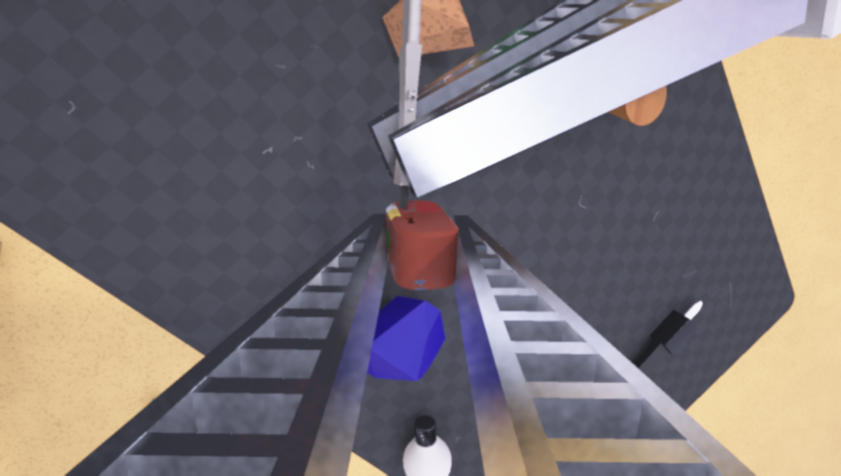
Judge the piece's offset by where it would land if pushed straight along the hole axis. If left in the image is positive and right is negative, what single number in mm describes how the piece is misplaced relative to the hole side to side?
+2.0 mm

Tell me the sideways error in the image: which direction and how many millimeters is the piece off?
Left, 2.0 mm

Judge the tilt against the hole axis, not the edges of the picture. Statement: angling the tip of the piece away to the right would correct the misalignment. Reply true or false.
true

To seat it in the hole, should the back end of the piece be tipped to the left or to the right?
left

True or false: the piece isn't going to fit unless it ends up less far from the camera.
True

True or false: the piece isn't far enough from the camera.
False

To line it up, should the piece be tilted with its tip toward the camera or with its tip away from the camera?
Tilt it 12° with its tip away from the camera.

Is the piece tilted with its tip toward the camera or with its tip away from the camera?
It's tilted 12° with its tip toward the camera.

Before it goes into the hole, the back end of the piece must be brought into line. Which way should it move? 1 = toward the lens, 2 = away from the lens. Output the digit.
1
